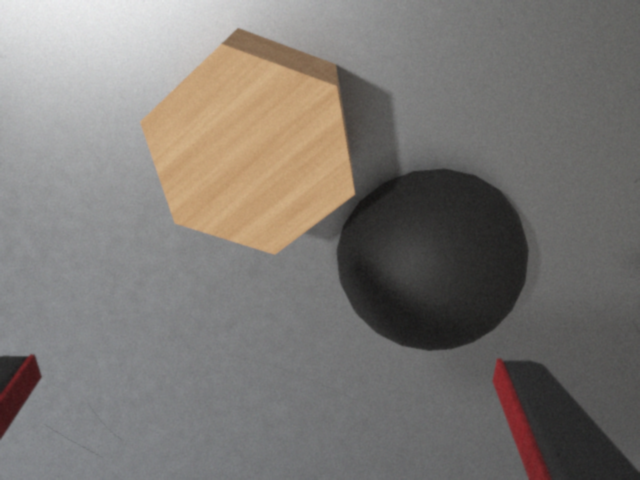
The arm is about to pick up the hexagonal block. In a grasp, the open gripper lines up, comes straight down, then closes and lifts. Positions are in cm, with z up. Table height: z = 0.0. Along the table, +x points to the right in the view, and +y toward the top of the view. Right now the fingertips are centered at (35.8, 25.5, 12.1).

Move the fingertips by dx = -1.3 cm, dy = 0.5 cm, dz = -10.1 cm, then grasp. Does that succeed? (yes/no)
yes
